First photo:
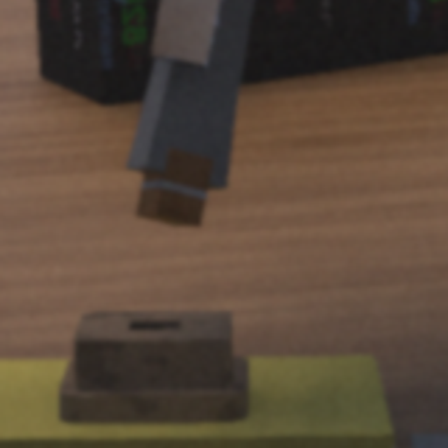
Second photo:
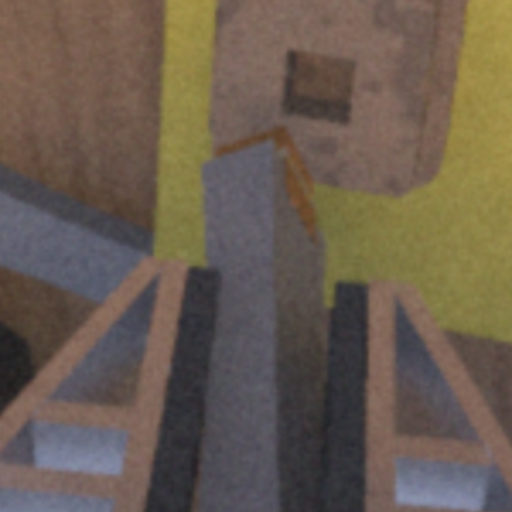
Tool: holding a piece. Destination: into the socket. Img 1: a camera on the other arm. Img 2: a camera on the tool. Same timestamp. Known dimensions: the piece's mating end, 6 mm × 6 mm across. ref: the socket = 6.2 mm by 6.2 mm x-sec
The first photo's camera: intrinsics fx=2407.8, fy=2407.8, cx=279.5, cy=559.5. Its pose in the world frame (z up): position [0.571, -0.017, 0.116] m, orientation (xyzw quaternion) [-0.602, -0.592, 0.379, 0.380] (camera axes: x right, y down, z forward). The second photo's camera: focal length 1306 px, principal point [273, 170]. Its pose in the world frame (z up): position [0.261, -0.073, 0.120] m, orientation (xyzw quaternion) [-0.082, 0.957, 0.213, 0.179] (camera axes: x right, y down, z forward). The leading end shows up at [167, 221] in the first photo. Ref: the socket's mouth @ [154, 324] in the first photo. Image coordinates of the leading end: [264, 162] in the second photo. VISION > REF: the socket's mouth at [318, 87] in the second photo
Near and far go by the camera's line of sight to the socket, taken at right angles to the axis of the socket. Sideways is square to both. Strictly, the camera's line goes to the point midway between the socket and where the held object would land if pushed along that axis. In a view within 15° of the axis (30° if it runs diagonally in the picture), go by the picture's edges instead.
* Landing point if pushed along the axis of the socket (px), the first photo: [170, 327]
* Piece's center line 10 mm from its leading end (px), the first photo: [184, 138]
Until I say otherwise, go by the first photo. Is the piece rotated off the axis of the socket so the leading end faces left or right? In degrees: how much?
12.6° left
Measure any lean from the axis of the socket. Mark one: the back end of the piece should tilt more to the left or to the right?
left
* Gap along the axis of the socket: 12.7 mm
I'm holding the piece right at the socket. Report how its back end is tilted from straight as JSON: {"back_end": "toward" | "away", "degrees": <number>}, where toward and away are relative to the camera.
{"back_end": "away", "degrees": 14.9}
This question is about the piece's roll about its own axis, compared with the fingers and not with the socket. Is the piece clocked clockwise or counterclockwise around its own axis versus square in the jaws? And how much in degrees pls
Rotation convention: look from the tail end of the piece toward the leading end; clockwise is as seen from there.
26.6° counterclockwise
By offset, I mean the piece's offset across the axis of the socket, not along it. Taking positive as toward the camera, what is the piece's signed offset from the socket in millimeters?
+1.6 mm
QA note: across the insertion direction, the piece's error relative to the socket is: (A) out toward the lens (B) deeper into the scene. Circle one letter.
A
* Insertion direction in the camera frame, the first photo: [0.01, 0.96, 0.28]
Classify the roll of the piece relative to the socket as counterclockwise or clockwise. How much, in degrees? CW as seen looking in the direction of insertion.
25.9° counterclockwise
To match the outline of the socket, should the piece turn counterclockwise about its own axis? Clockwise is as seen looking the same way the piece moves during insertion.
No
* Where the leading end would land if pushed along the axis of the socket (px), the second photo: [299, 104]
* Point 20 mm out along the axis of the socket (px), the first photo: [151, 158]
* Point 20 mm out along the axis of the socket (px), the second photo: [263, 182]
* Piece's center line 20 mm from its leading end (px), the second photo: [266, 342]
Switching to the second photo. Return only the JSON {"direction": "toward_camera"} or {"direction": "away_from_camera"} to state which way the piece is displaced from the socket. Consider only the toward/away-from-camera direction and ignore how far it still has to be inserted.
{"direction": "away_from_camera"}
